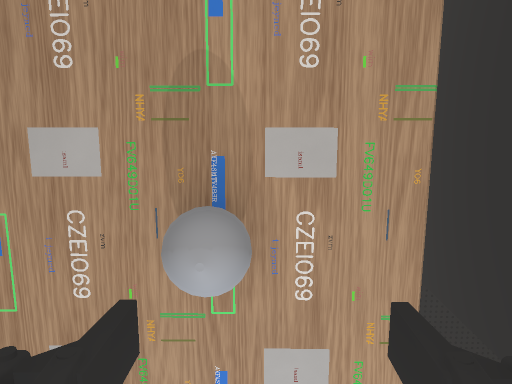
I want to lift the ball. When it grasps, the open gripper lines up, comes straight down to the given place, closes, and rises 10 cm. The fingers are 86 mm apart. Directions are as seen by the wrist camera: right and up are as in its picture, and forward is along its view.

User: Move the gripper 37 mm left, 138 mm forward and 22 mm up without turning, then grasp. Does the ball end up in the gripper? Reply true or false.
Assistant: true

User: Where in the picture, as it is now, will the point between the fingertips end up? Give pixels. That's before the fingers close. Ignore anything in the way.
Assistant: (207, 227)

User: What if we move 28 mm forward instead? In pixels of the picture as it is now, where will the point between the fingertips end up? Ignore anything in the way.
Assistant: (261, 303)

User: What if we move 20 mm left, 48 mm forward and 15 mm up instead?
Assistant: (219, 258)

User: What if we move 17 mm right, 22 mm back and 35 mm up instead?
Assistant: (324, 233)

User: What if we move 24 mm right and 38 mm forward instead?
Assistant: (314, 296)

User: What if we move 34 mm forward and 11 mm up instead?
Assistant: (261, 274)

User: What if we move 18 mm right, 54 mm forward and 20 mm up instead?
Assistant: (297, 245)

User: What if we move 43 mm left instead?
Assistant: (136, 328)

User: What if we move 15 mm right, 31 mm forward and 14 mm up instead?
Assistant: (296, 270)
